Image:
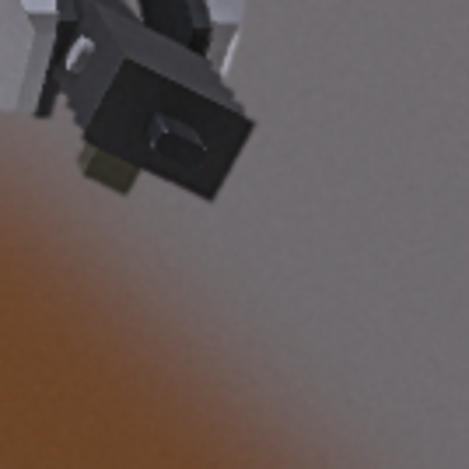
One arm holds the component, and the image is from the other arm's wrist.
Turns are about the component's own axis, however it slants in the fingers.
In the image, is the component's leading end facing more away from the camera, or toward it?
toward

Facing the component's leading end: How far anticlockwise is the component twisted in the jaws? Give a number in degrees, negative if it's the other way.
-22.3
